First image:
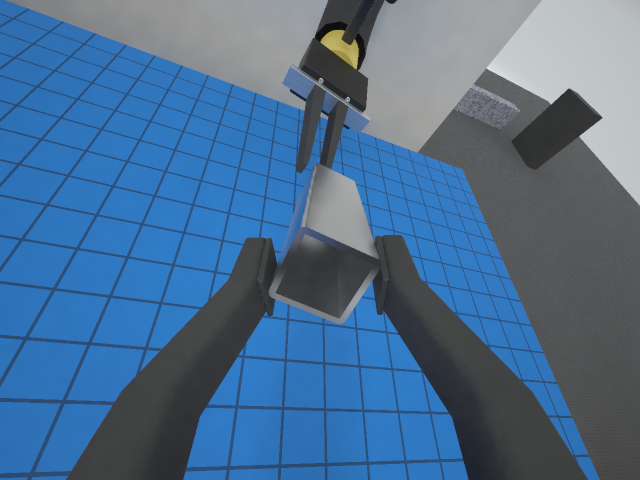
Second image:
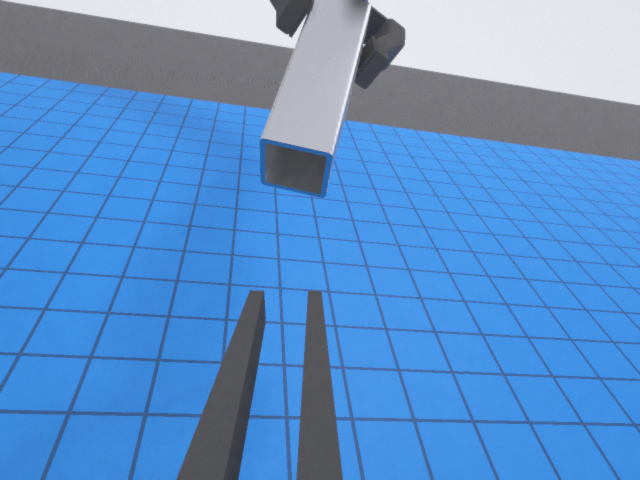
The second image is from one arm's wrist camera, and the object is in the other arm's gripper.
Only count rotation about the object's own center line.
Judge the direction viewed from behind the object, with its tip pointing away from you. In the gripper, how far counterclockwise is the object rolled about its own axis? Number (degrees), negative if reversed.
-27.5
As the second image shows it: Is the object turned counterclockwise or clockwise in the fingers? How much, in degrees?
27.5° counterclockwise
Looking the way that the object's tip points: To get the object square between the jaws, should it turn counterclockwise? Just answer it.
Yes
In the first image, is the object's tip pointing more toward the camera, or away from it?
Away
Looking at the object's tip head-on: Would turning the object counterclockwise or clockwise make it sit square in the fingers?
Clockwise
